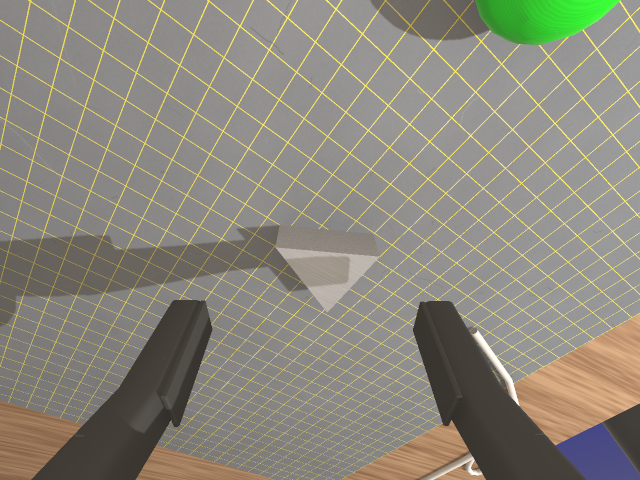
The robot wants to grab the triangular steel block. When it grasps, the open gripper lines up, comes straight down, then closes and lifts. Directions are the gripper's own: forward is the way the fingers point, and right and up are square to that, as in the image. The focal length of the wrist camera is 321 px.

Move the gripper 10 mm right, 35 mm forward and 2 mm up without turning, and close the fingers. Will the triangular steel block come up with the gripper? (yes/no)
yes

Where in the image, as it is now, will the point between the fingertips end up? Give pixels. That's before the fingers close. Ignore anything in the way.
[339, 247]

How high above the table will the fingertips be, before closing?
9 mm
